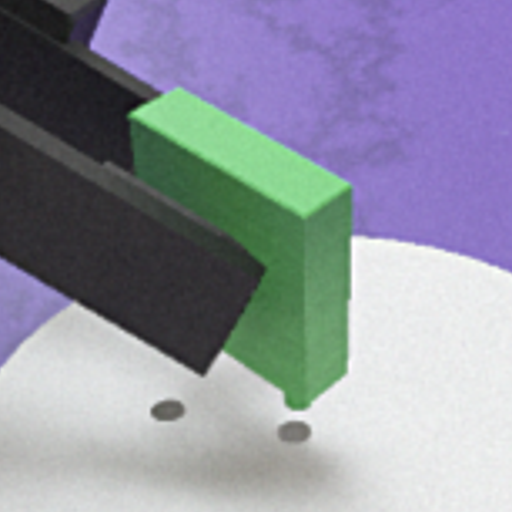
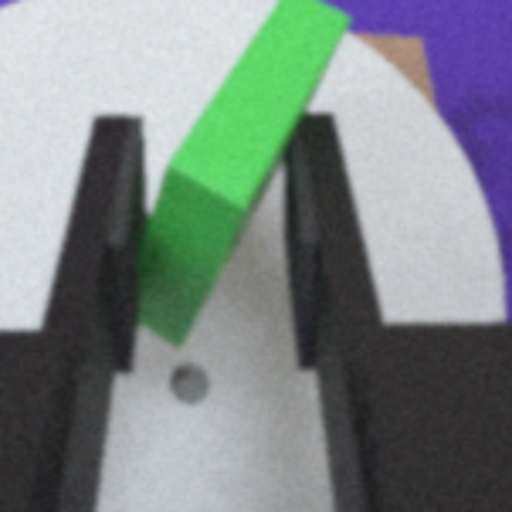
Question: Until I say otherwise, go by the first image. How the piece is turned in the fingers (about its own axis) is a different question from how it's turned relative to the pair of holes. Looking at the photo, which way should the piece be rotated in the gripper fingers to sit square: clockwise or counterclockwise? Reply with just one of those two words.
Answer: counterclockwise
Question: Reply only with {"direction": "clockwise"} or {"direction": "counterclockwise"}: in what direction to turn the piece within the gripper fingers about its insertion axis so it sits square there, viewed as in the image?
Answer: {"direction": "counterclockwise"}
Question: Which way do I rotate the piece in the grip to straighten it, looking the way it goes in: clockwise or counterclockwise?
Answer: counterclockwise
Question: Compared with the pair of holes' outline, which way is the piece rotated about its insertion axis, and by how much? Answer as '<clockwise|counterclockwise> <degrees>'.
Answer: clockwise 28
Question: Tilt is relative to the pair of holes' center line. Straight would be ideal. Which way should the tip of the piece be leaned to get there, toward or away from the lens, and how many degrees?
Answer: Toward the lens, 7°
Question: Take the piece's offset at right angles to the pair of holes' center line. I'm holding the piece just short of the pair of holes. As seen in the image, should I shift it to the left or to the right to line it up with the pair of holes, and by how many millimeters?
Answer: To the left, 3.3 mm
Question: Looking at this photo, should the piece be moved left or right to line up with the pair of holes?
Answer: It should be moved left.
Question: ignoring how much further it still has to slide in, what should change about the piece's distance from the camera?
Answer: make it farther
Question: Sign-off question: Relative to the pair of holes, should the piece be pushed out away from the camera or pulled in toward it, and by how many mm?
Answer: Out away from the camera, 1.2 mm
